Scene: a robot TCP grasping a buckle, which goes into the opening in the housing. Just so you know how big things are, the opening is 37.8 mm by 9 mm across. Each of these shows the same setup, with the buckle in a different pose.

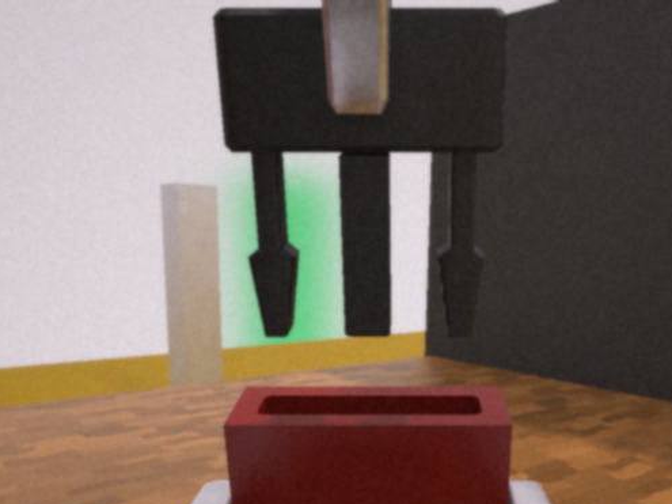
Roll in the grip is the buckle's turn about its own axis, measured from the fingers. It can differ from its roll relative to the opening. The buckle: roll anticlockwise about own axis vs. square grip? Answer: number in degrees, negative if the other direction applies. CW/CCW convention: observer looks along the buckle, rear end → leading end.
0
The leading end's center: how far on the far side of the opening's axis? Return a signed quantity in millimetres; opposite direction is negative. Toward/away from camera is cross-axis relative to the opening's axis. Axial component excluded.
0.0
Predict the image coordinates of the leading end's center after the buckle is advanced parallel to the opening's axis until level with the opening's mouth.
(370, 404)

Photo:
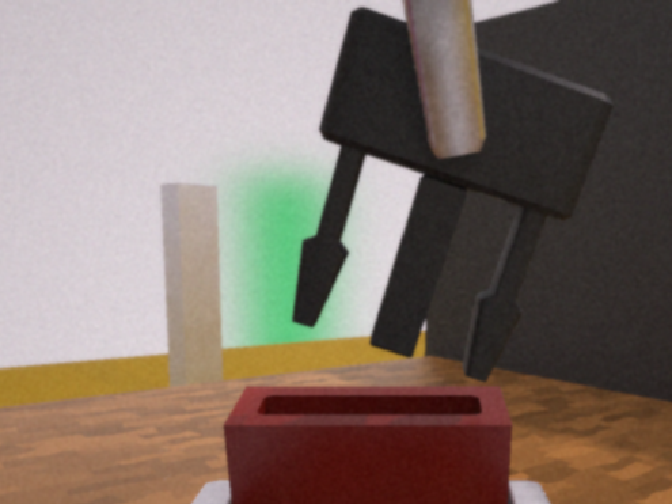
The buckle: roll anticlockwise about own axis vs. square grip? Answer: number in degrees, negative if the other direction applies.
-2
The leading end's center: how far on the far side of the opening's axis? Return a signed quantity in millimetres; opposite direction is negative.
-0.2
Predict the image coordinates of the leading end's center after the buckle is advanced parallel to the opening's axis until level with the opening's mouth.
(391, 404)
